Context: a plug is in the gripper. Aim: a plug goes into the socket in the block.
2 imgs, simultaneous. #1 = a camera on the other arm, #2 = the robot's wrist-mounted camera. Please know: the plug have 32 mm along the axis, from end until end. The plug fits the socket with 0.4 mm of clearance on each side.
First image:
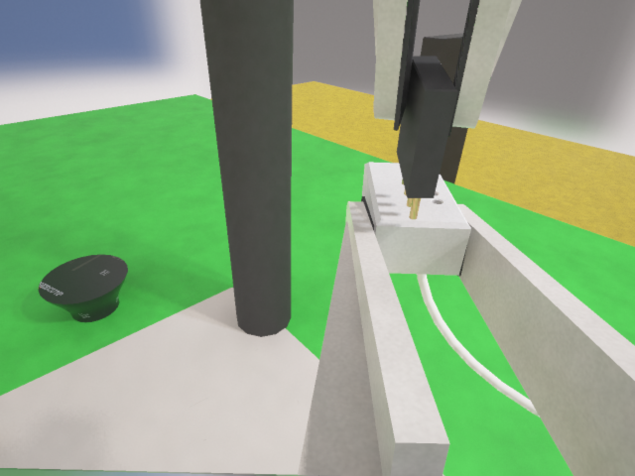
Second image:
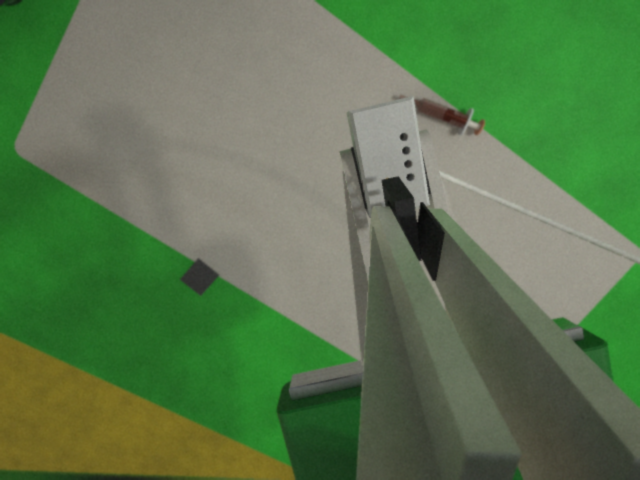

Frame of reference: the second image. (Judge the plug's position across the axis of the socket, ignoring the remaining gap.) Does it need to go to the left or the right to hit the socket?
right
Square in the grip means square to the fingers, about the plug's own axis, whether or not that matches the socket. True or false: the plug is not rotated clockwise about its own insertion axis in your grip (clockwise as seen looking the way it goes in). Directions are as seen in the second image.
True
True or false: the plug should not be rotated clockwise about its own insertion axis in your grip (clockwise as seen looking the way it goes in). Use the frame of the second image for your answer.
False
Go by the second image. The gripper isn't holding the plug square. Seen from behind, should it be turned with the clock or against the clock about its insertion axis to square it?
It should be turned with the clock.
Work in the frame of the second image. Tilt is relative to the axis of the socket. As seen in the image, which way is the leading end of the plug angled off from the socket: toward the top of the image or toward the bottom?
top
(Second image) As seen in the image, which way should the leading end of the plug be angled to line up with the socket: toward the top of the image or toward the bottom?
bottom
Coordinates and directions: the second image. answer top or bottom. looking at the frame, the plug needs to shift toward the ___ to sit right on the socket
top
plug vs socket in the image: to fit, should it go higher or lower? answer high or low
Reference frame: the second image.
high
